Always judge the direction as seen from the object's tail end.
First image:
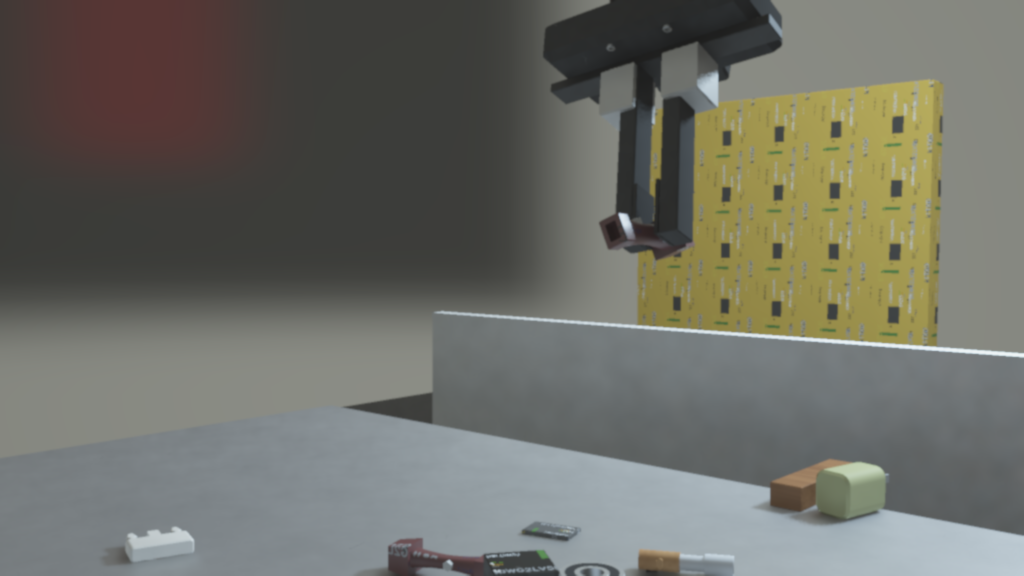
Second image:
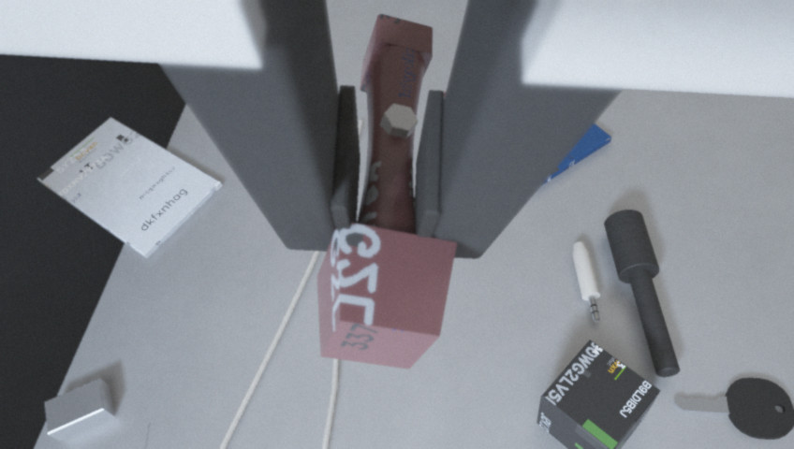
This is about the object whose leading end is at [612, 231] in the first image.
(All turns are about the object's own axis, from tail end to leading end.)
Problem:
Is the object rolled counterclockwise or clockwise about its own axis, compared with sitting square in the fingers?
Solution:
Clockwise
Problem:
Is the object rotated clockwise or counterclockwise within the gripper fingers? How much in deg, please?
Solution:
Clockwise, 14 degrees
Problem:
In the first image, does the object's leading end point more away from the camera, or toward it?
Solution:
Toward
